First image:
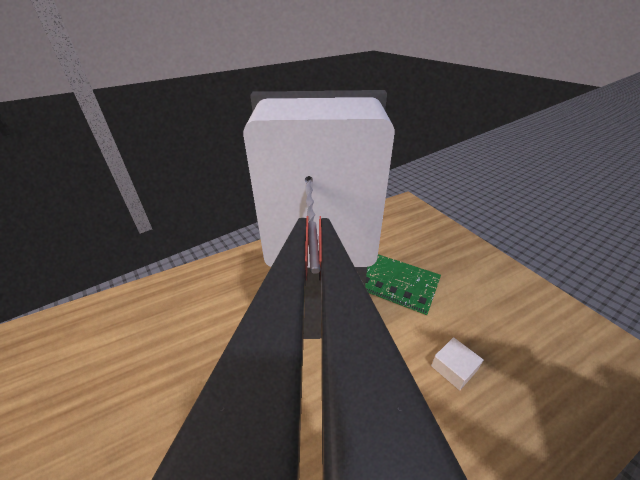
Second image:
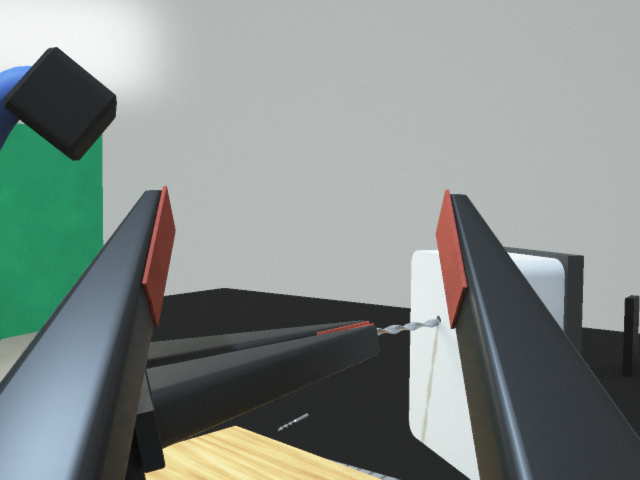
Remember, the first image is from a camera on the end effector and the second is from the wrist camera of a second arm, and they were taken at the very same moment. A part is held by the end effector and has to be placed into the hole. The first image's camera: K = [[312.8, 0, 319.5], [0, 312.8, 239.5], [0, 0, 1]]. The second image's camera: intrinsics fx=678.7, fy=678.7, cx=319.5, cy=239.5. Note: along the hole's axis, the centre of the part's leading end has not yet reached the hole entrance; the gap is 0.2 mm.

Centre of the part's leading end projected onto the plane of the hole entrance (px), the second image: (438, 322)
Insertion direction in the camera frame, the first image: [0.00, -0.62, 0.78]
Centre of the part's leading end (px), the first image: (308, 182)
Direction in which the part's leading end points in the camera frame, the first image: [-0.07, -0.68, 0.73]
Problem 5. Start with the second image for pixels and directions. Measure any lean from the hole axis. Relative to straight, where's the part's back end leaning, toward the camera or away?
It's leaning toward the camera.
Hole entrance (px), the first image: (308, 180)
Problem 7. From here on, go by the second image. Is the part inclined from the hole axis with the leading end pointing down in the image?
No
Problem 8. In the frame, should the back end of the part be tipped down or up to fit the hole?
up
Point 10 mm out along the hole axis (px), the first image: (308, 191)
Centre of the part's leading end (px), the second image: (437, 322)
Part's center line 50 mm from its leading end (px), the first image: (315, 268)
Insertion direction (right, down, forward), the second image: [0.95, -0.01, 0.30]
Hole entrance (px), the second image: (438, 320)
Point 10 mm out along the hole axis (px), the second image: (414, 321)
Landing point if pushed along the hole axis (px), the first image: (308, 181)
